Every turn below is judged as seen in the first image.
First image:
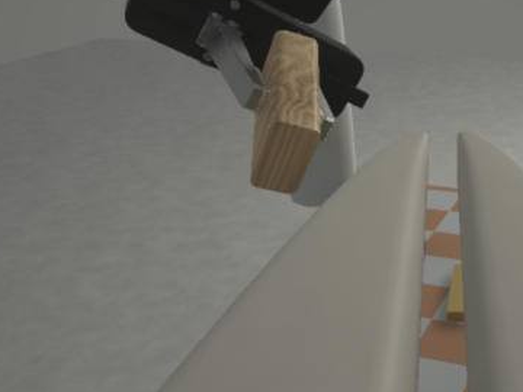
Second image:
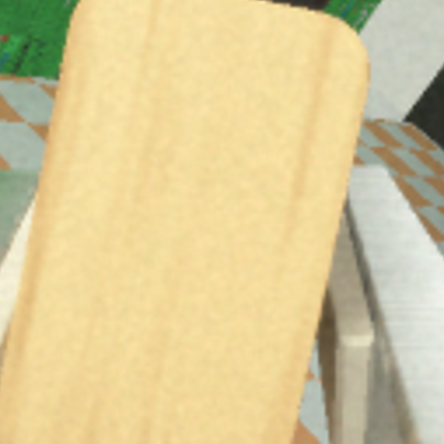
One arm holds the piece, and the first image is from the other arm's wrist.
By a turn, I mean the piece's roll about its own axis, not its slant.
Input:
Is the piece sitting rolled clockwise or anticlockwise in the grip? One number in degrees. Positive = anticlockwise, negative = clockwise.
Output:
12
